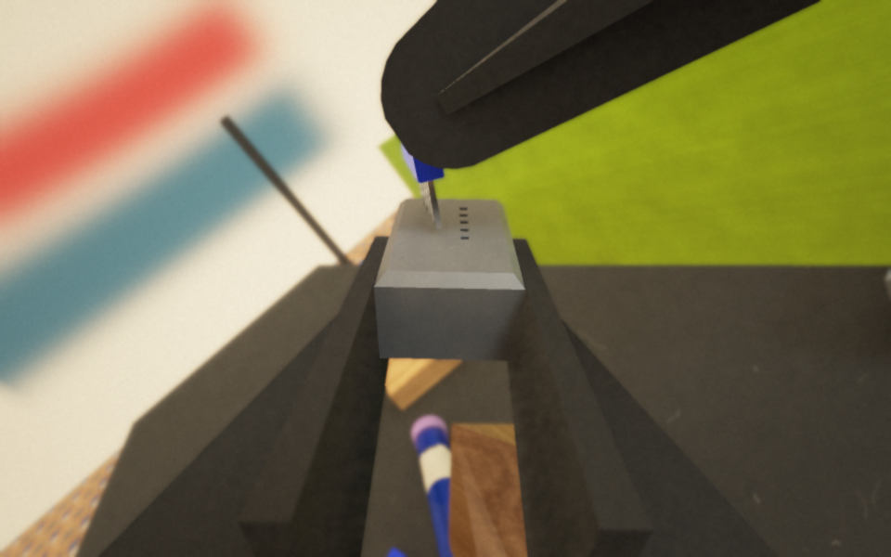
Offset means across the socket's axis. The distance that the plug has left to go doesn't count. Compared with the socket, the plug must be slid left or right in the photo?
Right

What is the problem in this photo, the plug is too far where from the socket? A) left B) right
A

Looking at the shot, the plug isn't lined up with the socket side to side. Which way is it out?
Left

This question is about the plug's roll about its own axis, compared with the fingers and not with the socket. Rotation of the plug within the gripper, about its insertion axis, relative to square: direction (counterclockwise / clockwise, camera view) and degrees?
counterclockwise, 13°

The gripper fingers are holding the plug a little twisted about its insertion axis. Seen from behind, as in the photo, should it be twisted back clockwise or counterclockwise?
Clockwise

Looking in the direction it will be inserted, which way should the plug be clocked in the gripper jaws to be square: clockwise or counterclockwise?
Clockwise

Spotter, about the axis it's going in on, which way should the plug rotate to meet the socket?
Clockwise

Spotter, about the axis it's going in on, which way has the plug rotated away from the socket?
Counterclockwise

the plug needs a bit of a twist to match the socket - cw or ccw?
cw

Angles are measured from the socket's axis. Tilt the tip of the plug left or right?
Left

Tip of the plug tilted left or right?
Right
